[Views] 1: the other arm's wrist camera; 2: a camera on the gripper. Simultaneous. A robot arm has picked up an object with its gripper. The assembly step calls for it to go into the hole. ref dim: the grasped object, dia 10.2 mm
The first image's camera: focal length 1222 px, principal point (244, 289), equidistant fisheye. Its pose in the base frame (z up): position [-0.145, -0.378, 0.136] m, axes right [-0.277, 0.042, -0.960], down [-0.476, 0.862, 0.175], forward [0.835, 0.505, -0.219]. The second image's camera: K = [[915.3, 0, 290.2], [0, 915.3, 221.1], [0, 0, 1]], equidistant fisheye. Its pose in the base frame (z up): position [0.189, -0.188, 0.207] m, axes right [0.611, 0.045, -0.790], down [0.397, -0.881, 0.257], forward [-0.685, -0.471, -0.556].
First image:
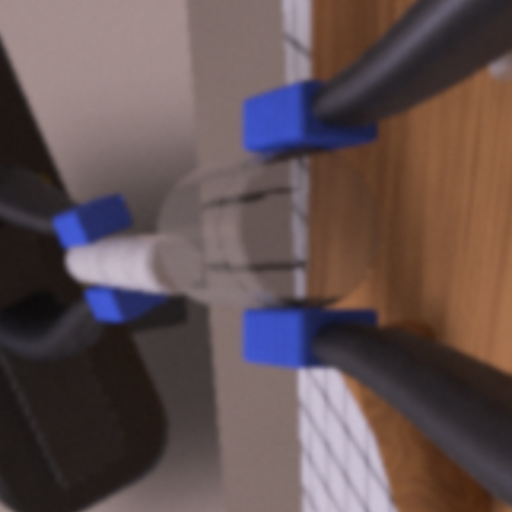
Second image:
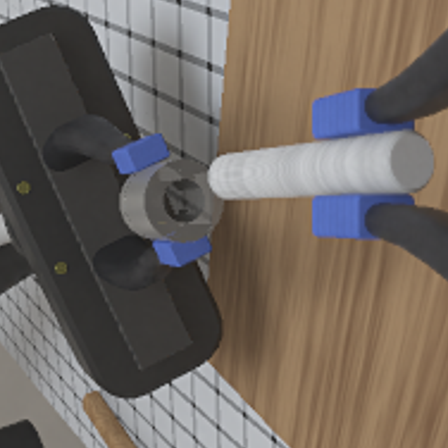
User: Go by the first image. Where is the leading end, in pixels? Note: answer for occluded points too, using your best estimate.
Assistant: (175, 265)
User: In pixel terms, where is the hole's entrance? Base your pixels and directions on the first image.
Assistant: (223, 235)
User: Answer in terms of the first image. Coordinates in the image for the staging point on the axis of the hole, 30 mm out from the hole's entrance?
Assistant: (153, 242)
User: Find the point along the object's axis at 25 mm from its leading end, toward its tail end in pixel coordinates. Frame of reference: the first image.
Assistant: (138, 262)
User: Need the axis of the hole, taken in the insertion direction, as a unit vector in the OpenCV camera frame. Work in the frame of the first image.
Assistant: [0.42, 0.00, -0.91]
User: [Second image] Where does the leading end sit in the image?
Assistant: (227, 176)
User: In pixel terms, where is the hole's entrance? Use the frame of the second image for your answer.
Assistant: (184, 200)
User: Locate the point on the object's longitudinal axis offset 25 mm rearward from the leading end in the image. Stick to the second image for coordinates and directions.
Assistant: (279, 172)
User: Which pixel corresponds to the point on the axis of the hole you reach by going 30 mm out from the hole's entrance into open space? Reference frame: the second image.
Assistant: (222, 199)
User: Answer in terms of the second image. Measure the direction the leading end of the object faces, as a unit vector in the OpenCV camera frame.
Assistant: [-0.48, -0.01, 0.88]
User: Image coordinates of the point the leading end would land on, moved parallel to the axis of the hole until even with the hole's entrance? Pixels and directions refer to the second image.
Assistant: (190, 180)
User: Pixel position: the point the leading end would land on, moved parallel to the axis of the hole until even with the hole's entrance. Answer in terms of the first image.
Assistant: (245, 261)
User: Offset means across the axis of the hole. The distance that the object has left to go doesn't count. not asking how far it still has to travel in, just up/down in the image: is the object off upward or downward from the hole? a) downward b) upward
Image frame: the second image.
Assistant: b
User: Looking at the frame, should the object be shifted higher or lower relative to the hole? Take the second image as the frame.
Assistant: Lower
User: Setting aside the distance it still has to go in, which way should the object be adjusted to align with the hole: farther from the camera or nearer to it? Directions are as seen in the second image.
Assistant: Nearer
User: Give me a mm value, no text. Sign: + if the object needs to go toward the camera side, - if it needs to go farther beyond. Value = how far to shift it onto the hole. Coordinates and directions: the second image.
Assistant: 2.0
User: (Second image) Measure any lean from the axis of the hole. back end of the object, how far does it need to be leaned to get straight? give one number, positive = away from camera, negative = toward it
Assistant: -5°
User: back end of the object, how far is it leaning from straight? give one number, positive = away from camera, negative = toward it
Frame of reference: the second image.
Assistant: +5°
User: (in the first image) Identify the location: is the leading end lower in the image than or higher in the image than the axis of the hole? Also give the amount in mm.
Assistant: 4.2 mm lower
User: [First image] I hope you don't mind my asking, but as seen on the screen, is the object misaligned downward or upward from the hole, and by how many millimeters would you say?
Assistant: Downward, 4.2 mm
